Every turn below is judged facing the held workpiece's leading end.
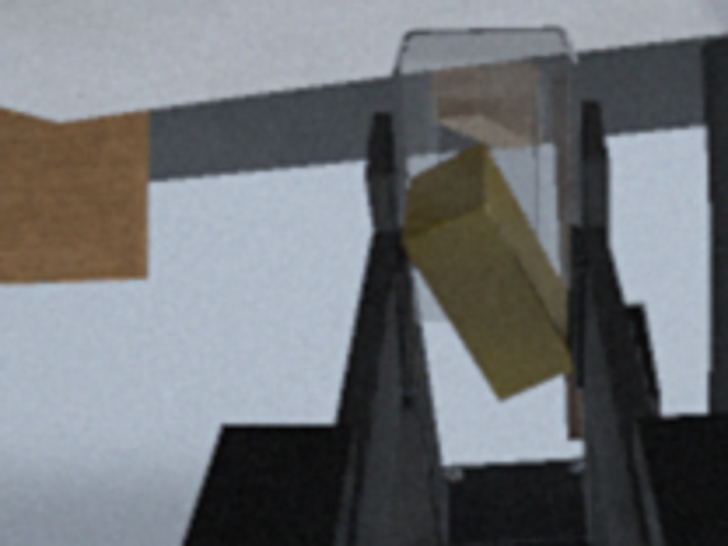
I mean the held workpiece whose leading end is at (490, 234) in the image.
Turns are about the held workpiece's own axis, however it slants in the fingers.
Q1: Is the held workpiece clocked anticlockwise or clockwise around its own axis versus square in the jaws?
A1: Clockwise
